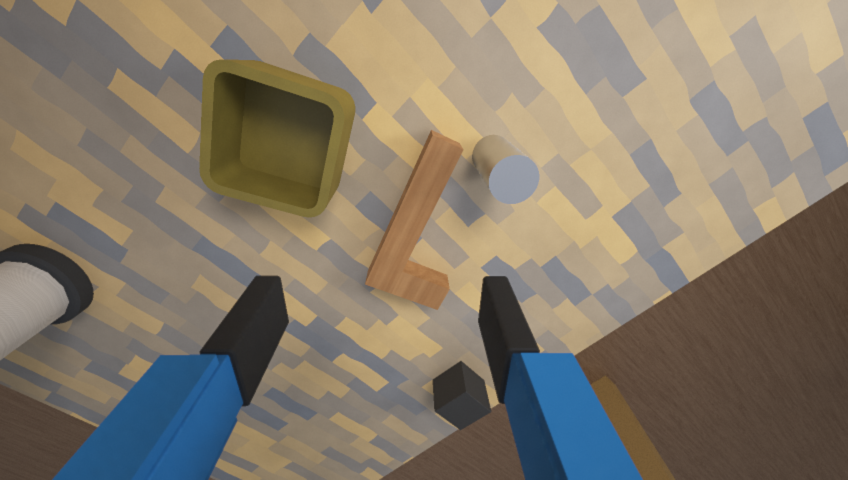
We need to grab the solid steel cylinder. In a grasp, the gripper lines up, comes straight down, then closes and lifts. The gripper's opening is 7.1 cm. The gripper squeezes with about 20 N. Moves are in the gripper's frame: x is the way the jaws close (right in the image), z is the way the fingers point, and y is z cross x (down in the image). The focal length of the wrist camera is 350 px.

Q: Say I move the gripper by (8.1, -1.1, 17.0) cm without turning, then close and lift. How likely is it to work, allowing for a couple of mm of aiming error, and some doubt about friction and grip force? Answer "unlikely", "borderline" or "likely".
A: likely

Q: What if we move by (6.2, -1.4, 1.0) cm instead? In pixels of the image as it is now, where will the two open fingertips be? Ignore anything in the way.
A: (456, 254) and (640, 255)

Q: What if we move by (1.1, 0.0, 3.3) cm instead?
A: (333, 255) and (490, 256)
